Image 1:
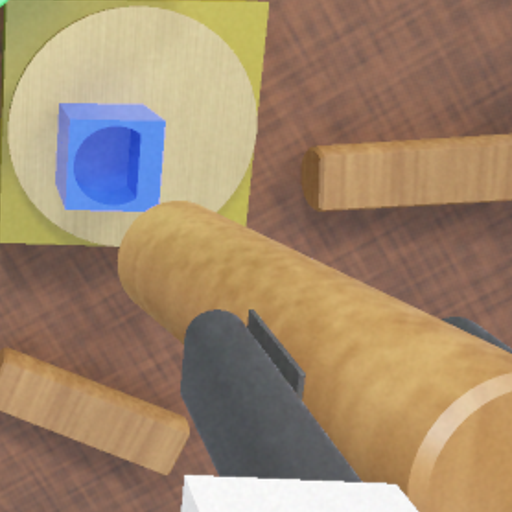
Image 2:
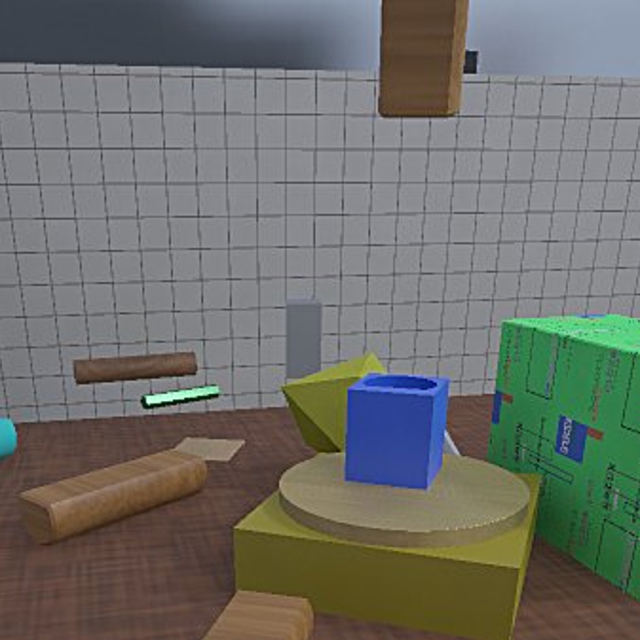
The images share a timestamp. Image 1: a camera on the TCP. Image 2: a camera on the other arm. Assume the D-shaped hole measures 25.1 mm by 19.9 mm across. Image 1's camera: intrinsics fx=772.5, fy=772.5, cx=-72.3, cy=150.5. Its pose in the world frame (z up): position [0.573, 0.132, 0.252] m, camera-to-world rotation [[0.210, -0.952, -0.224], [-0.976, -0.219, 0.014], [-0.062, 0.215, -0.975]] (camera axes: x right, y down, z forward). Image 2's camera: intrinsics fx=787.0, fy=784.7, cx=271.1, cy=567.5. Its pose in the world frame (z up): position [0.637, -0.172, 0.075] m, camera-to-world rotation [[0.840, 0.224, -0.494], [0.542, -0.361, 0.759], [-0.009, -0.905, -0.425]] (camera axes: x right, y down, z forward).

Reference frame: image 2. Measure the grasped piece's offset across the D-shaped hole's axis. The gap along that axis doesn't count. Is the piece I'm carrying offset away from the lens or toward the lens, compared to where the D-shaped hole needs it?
It's offset away from the lens.
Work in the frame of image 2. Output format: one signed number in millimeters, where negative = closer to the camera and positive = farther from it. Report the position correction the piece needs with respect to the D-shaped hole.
-2.2
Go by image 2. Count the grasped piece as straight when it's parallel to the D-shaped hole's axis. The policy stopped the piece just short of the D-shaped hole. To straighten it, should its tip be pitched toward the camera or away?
Its tip should be pitched toward the camera.
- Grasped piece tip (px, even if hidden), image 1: (170, 256)
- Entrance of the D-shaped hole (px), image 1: (114, 166)
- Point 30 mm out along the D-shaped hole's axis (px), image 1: (133, 192)
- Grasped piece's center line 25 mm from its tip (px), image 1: (237, 299)
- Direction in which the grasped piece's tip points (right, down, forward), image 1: [-0.16, -0.17, 0.97]
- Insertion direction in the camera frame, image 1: [0.06, -0.22, 0.97]
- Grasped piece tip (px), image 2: (418, 114)
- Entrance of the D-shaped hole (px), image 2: (399, 383)
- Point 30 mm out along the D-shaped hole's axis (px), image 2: (405, 290)
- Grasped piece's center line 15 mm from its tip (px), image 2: (421, 55)
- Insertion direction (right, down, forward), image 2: [0.01, 0.91, 0.42]
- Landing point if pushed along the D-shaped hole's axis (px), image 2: (401, 382)
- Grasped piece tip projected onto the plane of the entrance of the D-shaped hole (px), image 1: (107, 165)
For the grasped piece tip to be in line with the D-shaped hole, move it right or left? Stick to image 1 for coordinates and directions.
Right
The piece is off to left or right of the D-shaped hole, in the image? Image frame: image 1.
Left
